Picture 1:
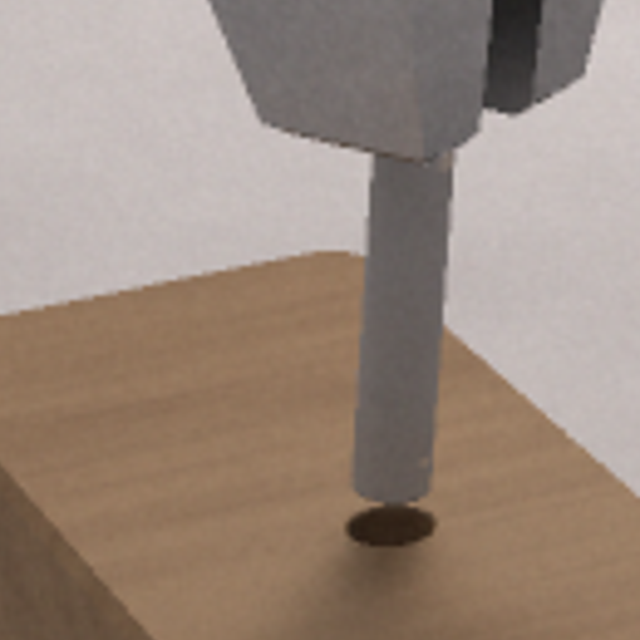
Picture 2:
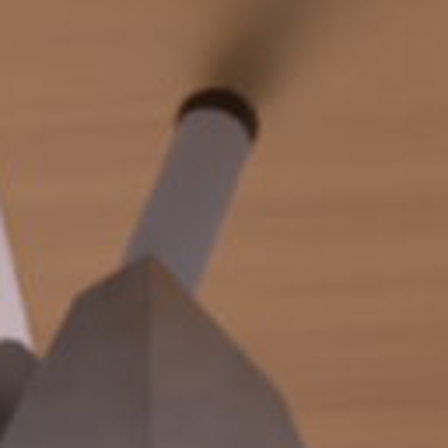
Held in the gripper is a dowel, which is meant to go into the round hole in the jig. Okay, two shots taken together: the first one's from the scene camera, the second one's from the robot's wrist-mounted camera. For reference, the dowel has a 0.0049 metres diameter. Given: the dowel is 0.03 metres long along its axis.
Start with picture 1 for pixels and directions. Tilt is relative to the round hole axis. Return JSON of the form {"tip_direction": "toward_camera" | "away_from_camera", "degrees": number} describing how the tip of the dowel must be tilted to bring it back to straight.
{"tip_direction": "away_from_camera", "degrees": 6}
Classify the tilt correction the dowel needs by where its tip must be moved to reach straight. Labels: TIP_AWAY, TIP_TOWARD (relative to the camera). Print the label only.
TIP_AWAY
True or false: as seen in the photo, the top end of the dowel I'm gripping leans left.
False
